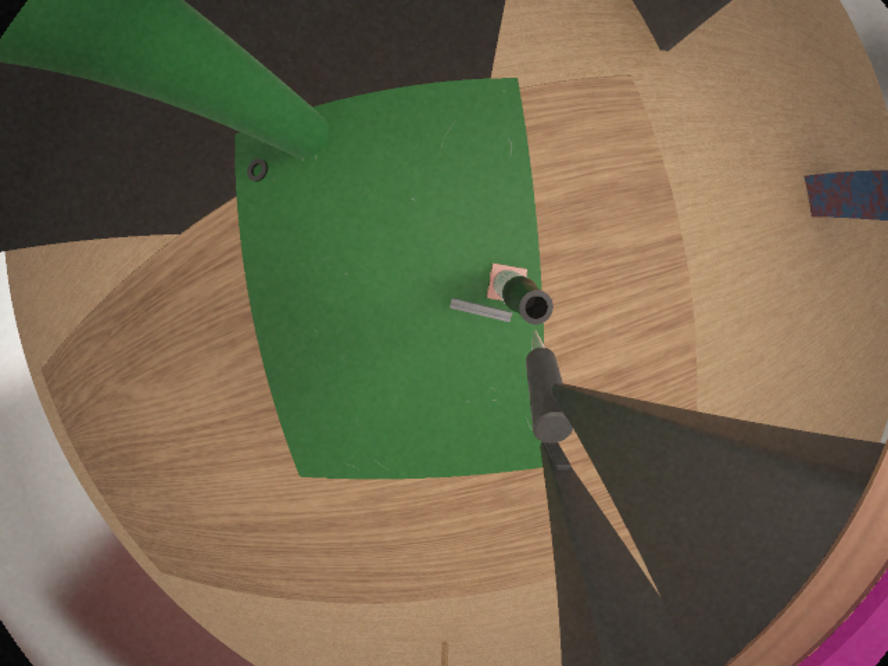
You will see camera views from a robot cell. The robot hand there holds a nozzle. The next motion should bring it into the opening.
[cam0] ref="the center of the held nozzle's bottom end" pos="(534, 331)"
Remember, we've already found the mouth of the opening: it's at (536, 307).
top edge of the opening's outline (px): (537, 295)
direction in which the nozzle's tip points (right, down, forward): [0.13, -0.40, 0.91]
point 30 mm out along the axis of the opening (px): (550, 319)
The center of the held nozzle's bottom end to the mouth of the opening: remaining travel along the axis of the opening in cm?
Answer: Hard to tell at this size: about 0.00 to 1.60 cm. A closer look would settle it.
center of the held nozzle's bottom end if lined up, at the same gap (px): (537, 308)
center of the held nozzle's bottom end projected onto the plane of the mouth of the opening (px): (533, 330)
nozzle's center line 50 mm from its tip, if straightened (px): (560, 362)
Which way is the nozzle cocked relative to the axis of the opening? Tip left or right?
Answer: right
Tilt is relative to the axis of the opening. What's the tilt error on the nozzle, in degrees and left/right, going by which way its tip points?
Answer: 6.4° right
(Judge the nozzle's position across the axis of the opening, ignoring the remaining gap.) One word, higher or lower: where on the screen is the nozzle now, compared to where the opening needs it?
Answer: lower
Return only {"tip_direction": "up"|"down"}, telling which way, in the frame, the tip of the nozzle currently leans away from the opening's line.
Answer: {"tip_direction": "up"}
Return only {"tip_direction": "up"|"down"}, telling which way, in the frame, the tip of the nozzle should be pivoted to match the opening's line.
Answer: {"tip_direction": "down"}
